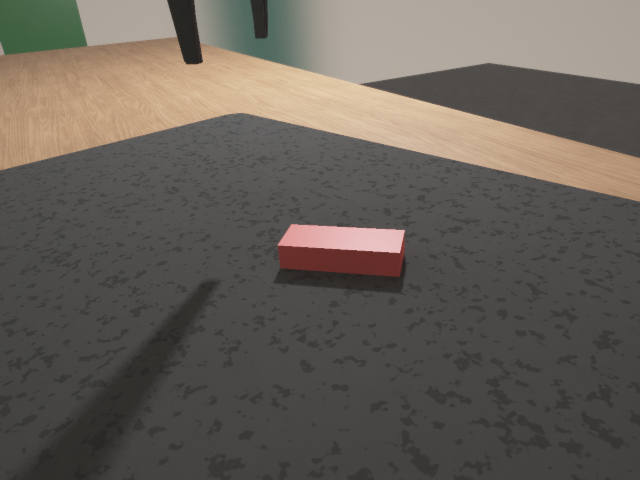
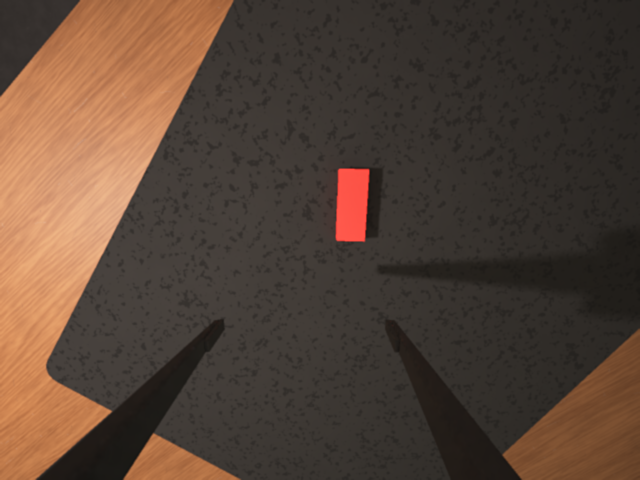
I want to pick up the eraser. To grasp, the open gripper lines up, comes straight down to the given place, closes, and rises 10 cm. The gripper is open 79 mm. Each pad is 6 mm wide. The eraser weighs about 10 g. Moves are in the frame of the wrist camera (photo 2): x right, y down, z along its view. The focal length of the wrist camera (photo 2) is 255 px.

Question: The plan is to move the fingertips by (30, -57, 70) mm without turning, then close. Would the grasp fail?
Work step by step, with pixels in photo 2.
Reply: Open fingertips: (298, 219) and (401, 218)
Their height above the table: 7 mm
Way in: clear.
The fingers overlap it by 5 mm from their tips.
Width at the pads: 20 mm
Once gripped, the pads press on it head-on.
Weight: about 10 g
Center of mass: (351, 205), 10 mm horizontally from the middle of where it's gripped
The pads can hold that.
Answer: No

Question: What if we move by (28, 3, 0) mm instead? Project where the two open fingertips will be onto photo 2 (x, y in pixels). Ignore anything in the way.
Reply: (282, 330) and (443, 330)

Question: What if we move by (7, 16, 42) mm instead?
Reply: (258, 326) and (379, 327)
